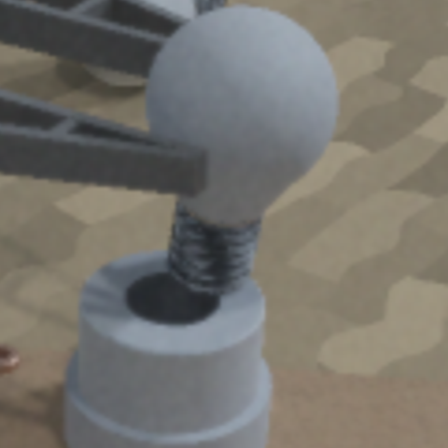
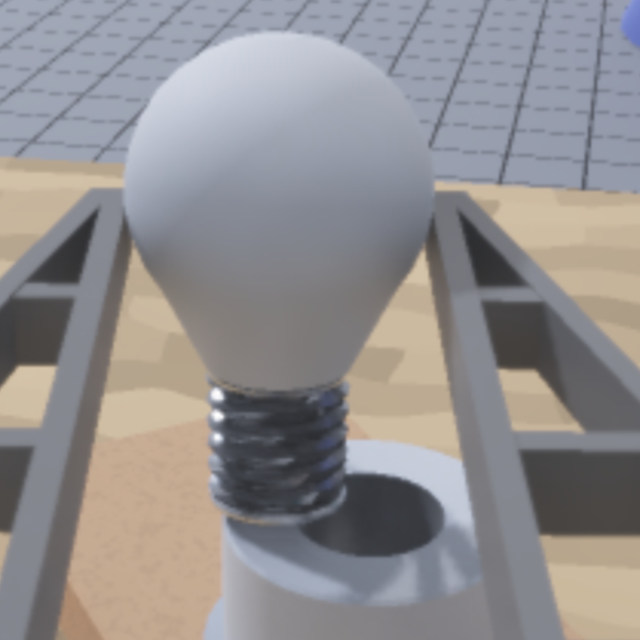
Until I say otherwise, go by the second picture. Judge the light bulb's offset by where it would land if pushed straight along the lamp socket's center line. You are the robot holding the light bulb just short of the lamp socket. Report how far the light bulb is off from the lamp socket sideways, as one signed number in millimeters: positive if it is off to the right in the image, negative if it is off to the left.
-9.0 mm
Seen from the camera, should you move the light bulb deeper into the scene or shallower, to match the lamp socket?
Shallower
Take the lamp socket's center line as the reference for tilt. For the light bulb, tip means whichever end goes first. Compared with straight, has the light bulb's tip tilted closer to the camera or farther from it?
Closer to the camera.
